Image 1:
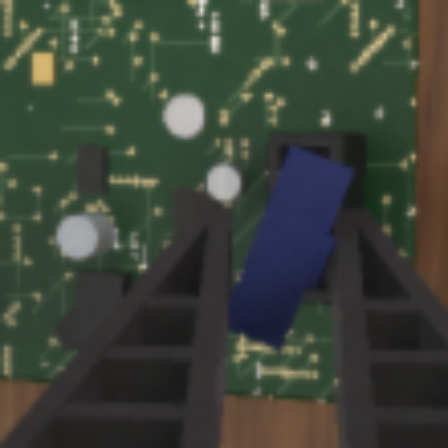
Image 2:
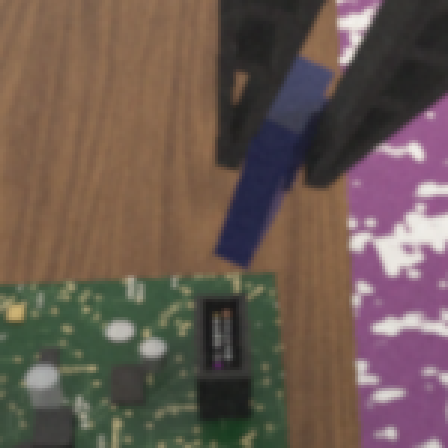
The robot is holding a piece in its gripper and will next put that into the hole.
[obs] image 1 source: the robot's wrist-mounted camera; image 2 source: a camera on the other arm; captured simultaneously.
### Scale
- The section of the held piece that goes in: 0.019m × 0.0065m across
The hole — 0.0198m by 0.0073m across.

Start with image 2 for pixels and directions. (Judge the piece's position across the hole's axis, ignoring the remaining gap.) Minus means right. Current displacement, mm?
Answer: -5.2 mm

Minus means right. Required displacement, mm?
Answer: 5.2 mm

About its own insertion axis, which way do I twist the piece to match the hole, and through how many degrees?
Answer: Counterclockwise, through 21 degrees.

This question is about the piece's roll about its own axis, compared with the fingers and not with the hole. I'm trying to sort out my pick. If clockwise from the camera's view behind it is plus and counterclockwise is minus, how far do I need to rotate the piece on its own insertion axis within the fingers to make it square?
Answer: -21°

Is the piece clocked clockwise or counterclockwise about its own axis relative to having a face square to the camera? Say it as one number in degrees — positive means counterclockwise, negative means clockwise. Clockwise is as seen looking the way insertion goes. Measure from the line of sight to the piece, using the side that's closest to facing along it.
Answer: -6
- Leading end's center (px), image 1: (286, 230)
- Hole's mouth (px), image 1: (303, 218)
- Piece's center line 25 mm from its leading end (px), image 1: (286, 246)
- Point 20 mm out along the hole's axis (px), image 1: (256, 226)
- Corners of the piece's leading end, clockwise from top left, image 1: (290, 147), (340, 167), (281, 312), (232, 292)
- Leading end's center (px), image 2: (246, 232)
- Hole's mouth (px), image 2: (222, 333)
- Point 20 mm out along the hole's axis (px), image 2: (217, 252)
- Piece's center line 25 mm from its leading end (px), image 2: (291, 110)
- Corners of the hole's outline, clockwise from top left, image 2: (202, 299), (238, 297), (242, 369), (204, 371)
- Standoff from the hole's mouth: 24.1 mm
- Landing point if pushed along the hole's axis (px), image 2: (248, 332)
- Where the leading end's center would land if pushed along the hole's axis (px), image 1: (340, 220)
